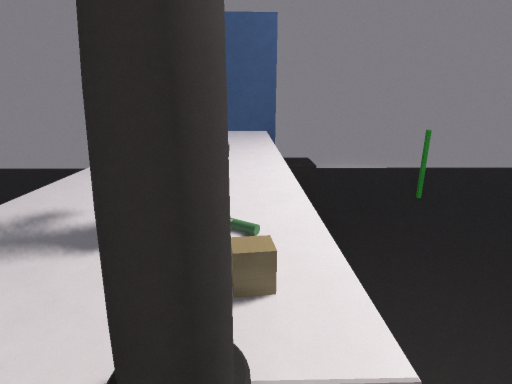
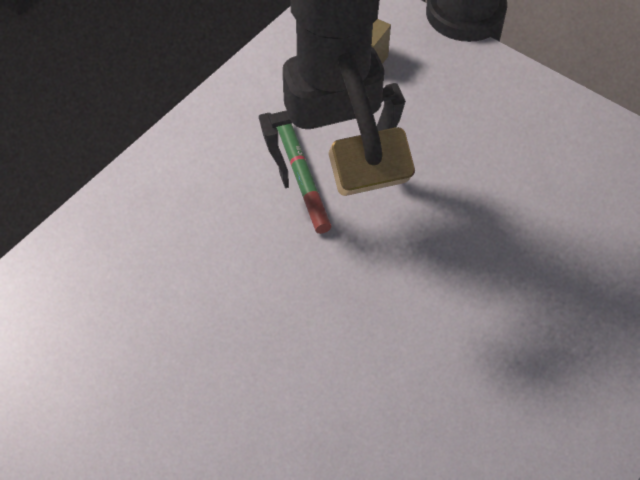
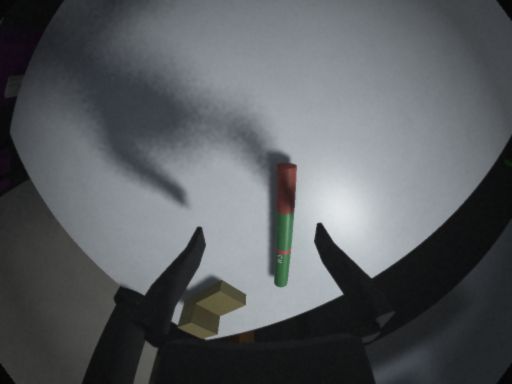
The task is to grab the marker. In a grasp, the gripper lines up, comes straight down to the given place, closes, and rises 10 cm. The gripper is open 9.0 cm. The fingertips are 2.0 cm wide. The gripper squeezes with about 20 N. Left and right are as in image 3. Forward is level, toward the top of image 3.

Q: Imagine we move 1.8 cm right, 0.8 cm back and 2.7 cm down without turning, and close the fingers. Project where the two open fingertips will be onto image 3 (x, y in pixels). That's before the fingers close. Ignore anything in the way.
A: [230, 226] and [324, 222]

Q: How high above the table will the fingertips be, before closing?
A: 0.6 cm

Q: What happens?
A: It's held firmly, and lifts cleanly.
